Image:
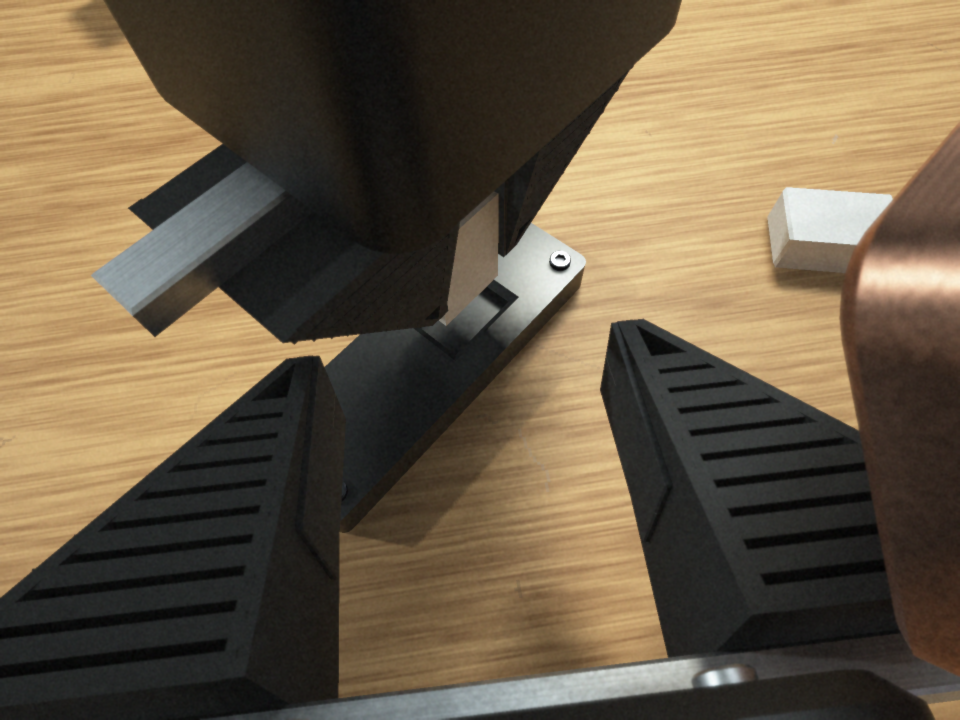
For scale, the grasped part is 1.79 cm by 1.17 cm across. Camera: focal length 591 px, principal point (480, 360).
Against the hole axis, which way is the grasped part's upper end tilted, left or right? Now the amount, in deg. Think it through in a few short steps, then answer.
Bottom at (453, 288)
10 mm back along its center line: (450, 262)
If it were straight, that would be at (450, 262)
The difference has a component of 0.0 px left
At about 4.61 px/mm, that's 0.0 / 4.61 = 0.0 mm
Its upper end leans asin(0.0 / 10) = 0° that way
Final answer: 0°

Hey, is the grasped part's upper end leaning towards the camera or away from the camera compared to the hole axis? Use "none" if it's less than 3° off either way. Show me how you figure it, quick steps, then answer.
If it were straight, the grasped part would be seen about 34° from end-on
It's seen about 34° from end-on
Its upper end leans 34 - 34 = 0°
Final answer: none
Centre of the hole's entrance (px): (461, 308)
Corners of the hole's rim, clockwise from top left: (413, 319), (467, 268), (508, 297), (455, 351)
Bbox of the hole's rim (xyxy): [413, 268, 508, 351]
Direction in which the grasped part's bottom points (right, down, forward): [0.03, 0.46, 0.89]
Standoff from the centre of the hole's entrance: 10.0 mm
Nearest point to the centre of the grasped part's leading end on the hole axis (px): (459, 285)
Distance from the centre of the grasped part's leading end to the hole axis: 1.4 mm
